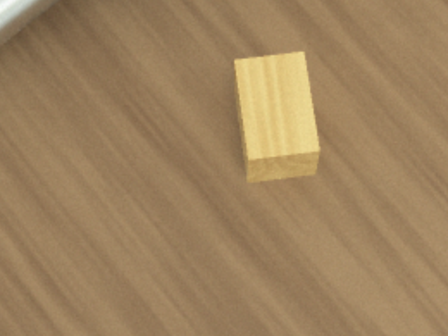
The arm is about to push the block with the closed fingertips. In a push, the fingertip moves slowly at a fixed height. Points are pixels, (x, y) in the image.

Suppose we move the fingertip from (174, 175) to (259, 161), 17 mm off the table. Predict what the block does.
It slides, and turns counterclockwise by about 30° (seen from above).
